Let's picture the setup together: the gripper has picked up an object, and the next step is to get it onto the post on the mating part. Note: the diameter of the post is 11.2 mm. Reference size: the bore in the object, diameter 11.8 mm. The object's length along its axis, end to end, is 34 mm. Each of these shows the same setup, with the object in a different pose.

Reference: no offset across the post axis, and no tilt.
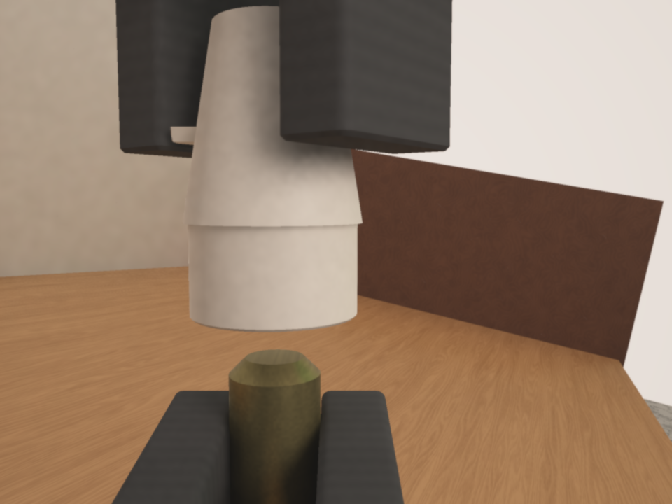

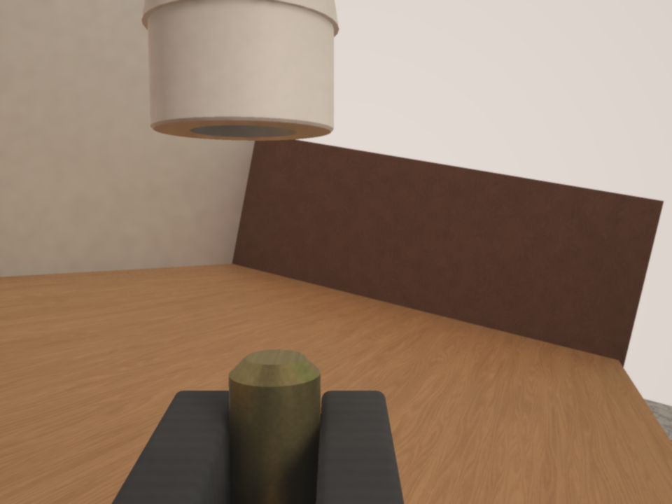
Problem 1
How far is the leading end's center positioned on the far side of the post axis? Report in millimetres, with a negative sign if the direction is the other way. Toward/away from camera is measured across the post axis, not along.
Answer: -3.5
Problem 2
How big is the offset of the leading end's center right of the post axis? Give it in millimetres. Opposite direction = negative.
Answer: -3.3
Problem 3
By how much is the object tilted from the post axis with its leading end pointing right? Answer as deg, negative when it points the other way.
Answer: 0
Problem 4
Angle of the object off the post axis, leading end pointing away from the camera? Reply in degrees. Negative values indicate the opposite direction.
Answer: 0
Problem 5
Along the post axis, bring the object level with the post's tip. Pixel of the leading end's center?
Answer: (246, 365)

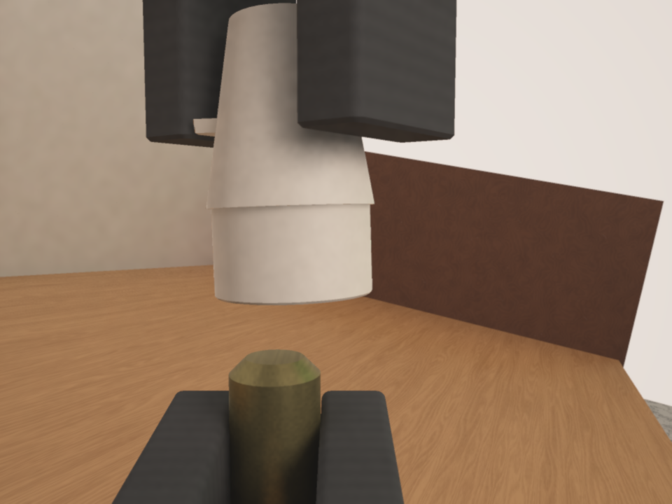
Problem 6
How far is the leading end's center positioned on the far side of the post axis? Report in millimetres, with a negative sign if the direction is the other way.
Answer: 4.4
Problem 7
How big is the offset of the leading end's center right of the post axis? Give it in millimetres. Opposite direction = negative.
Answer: 2.5
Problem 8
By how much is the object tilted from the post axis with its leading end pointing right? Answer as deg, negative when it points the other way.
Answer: 2
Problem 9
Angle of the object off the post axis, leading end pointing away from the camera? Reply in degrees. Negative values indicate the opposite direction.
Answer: -1
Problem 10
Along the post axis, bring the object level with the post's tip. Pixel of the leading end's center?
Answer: (294, 347)

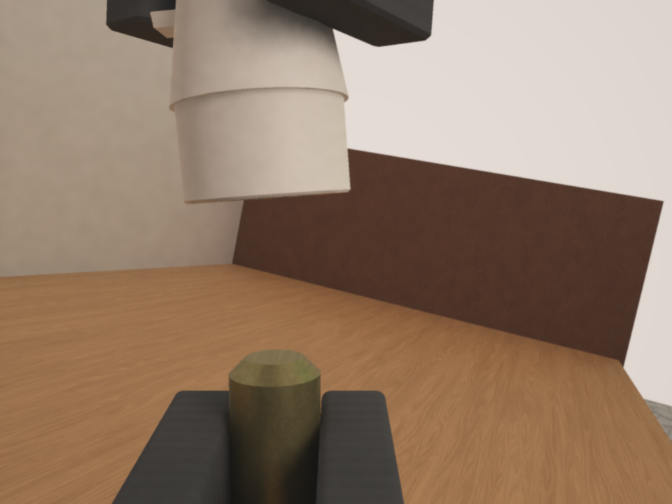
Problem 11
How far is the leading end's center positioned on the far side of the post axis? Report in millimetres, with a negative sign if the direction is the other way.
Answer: 1.4
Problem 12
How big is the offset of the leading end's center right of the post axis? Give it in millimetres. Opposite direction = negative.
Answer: -0.6
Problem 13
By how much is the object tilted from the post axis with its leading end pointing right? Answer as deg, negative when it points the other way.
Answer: 4
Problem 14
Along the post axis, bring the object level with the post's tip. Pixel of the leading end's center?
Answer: (269, 353)

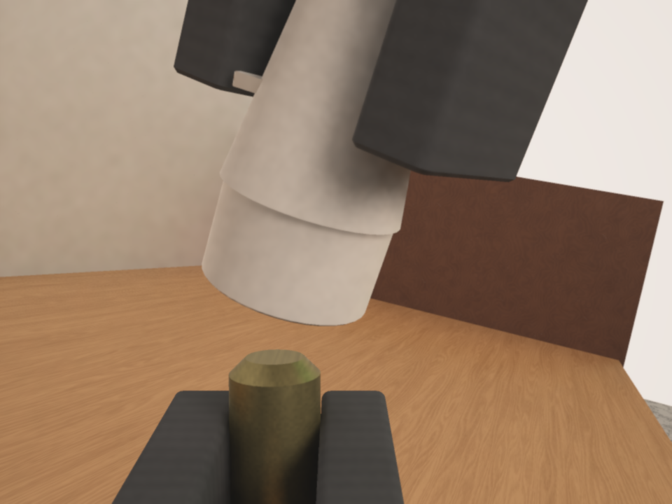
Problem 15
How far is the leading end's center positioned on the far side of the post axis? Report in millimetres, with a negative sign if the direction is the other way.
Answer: -1.1
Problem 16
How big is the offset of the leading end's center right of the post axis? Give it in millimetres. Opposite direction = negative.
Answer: 1.3
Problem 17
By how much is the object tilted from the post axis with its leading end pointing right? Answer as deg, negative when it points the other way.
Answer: -16
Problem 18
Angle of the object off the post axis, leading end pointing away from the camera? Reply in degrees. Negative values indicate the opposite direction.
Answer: 14
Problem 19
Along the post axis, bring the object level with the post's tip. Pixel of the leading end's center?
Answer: (285, 358)
